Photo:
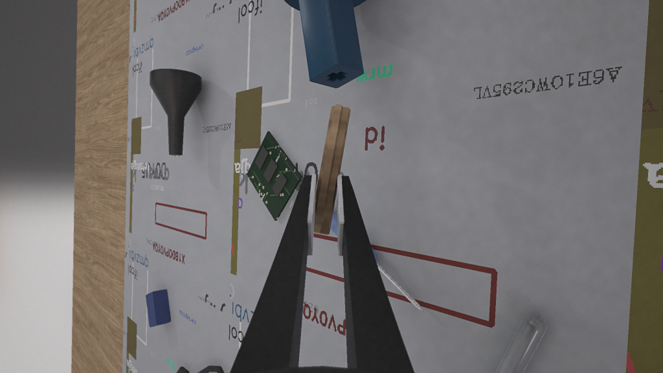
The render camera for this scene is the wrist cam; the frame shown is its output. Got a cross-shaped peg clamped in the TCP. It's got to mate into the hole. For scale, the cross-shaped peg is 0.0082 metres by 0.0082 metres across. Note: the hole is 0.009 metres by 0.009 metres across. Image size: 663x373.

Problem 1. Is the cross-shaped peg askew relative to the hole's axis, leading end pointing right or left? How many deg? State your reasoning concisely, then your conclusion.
Leading end at [341, 107]
50 mm back along its center line: [322, 217]
If it were straight, that would be at [357, 217]
The difference has a component of 35.3 px left
At about 2.31 px/mm, that's 35.3 / 2.31 = 15.3 mm
Its tail end leans asin(15.3 / 50) = 18° that way, so its leading end points right
Final answer: 18° right

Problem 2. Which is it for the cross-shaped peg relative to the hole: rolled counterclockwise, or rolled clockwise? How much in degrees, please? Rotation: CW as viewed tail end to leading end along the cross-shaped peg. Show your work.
Across its leading end, its midline runs from [333, 107] to [348, 107]
Matched to the hole, that would run from [335, 108] to [347, 106]
So it's rolled about 28° clockwise
Final answer: 28° clockwise

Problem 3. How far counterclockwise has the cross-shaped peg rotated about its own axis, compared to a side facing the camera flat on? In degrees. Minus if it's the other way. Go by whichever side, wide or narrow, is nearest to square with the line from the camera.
+20

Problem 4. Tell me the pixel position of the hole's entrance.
[336, 77]

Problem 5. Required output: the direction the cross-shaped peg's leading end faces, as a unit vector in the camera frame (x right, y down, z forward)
[0.17, -0.98, 0.12]

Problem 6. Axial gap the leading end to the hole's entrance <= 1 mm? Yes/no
No

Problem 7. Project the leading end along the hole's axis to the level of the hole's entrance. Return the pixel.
[336, 77]

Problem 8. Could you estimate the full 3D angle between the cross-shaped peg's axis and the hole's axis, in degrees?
18
